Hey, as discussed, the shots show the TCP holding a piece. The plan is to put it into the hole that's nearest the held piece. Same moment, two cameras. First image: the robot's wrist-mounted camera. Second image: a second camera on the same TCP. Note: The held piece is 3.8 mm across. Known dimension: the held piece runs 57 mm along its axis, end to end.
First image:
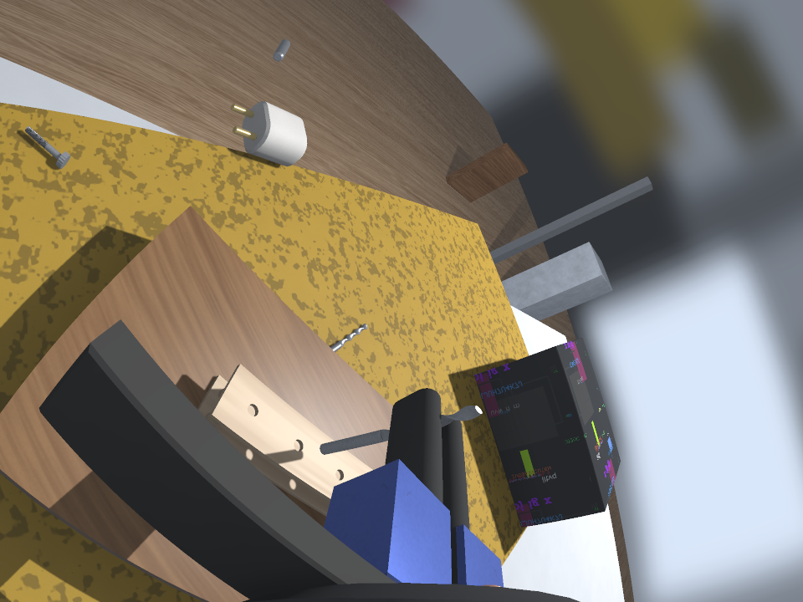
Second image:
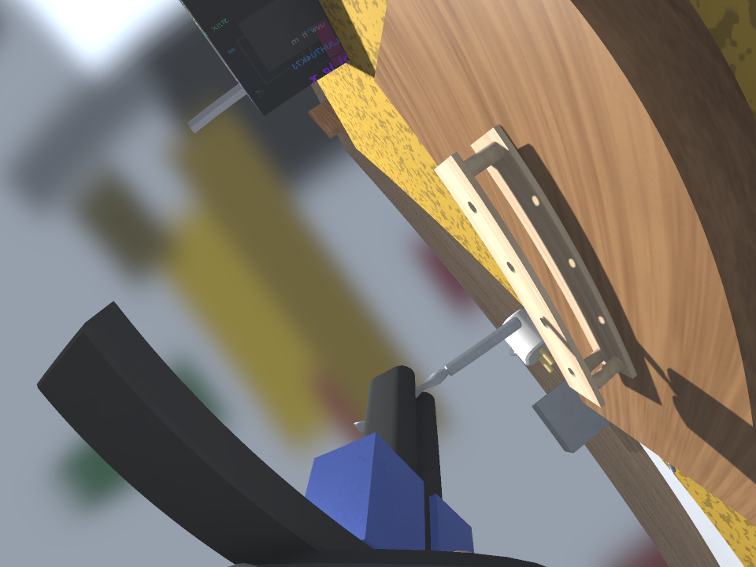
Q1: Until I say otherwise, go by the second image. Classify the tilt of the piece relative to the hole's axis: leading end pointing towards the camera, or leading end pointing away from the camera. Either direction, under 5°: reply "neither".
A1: neither
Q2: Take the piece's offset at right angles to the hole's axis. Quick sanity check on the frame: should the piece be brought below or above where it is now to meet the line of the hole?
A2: Below
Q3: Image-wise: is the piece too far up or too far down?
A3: Too far up
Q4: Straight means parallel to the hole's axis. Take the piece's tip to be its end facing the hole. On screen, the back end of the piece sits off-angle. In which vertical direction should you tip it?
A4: Down
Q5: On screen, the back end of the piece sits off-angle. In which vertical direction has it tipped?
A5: Up
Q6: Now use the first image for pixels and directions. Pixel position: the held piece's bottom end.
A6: (323, 449)
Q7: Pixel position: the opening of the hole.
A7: (298, 445)
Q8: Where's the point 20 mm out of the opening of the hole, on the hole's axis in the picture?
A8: (339, 435)
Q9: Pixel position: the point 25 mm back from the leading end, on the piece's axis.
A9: (381, 435)
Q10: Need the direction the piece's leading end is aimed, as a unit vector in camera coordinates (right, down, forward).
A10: [-0.80, 0.37, 0.48]
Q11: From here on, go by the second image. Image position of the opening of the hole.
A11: (544, 323)
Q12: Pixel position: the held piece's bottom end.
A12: (518, 321)
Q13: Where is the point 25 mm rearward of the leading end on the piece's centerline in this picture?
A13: (449, 369)
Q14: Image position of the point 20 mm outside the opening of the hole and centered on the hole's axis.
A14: (492, 363)
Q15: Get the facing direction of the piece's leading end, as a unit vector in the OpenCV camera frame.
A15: [0.83, -0.56, -0.02]
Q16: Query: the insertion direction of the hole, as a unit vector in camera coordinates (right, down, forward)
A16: [0.81, -0.58, 0.00]
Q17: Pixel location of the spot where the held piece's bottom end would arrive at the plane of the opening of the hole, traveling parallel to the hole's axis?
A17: (534, 308)
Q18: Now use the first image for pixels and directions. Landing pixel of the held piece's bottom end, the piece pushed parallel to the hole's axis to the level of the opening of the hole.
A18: (310, 451)
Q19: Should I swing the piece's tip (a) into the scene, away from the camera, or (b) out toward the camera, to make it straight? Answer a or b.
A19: a
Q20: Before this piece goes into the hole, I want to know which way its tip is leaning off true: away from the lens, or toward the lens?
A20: Toward the lens
